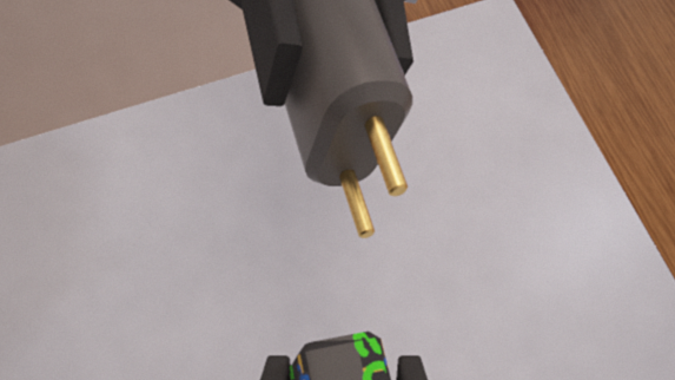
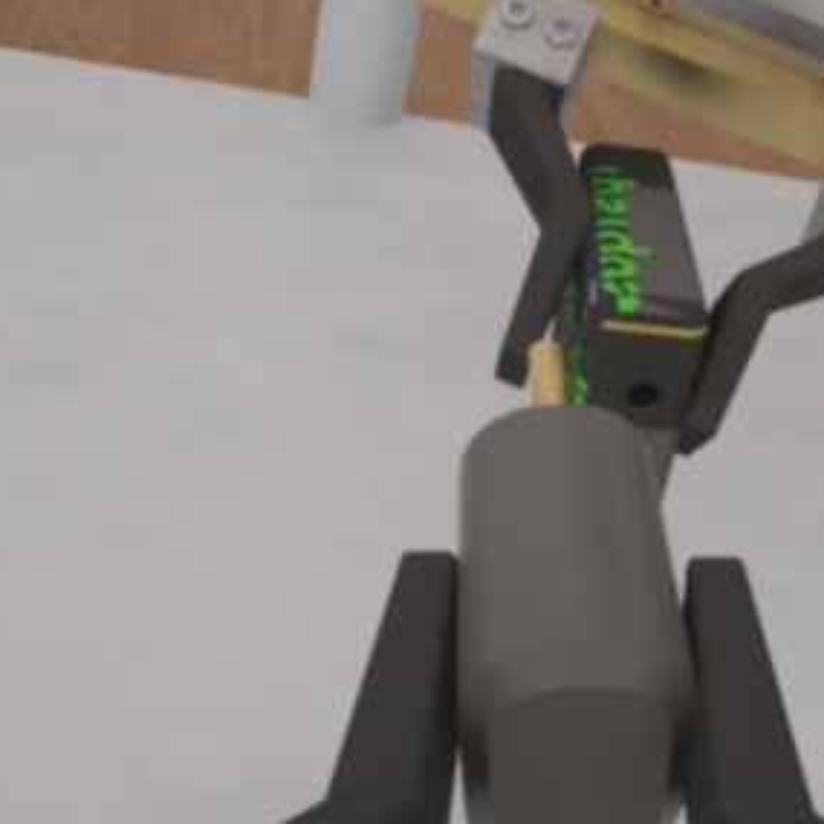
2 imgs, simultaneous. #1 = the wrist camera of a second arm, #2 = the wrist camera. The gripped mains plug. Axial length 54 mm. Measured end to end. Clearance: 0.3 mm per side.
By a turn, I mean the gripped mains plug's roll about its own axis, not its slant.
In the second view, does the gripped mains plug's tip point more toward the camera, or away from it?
away

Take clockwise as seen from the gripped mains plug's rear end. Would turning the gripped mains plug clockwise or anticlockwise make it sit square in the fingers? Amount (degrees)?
0°
